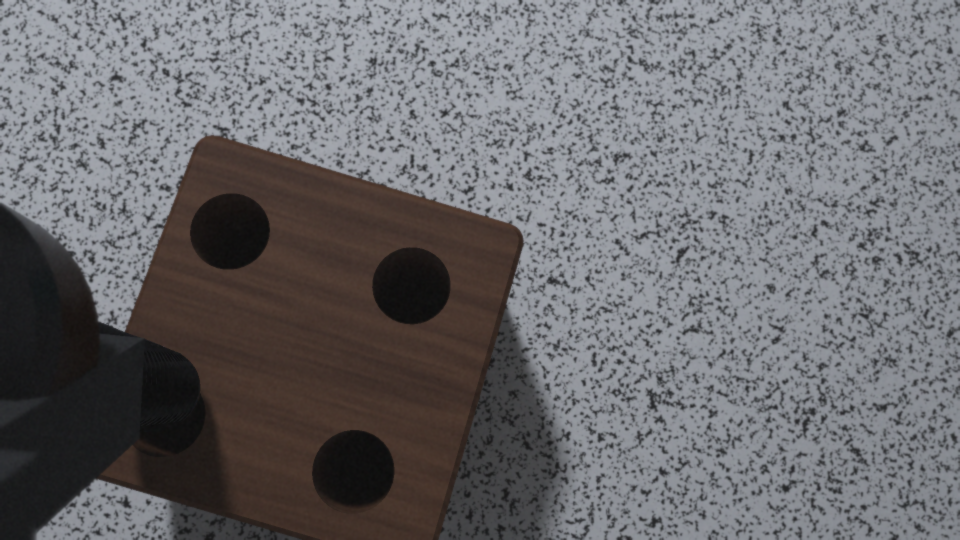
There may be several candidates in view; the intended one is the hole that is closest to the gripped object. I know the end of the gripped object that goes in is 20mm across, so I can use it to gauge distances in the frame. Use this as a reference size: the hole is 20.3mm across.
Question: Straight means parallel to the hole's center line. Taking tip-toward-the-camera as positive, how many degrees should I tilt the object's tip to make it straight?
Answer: 2 degrees
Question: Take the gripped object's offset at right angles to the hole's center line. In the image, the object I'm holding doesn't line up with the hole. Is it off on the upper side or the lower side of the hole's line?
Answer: upper
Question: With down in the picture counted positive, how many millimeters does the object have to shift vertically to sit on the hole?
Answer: 5.9 mm
